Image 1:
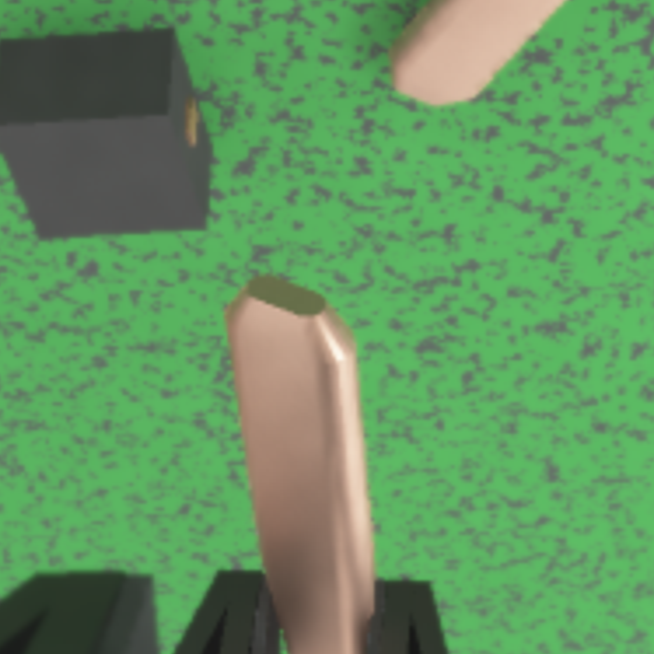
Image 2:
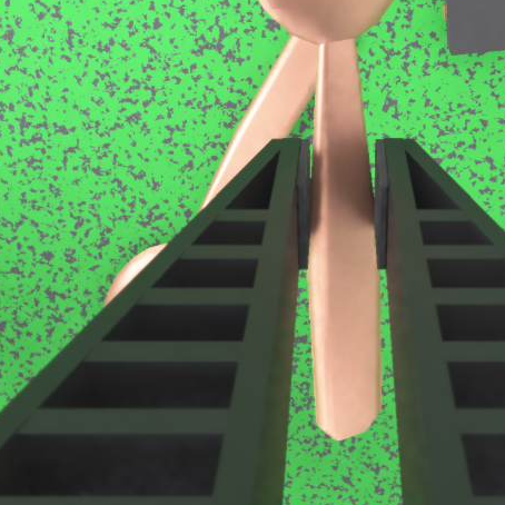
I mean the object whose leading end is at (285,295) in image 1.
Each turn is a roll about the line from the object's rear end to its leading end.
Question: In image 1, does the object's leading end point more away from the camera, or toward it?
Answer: Toward

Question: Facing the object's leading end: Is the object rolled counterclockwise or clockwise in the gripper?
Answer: Clockwise
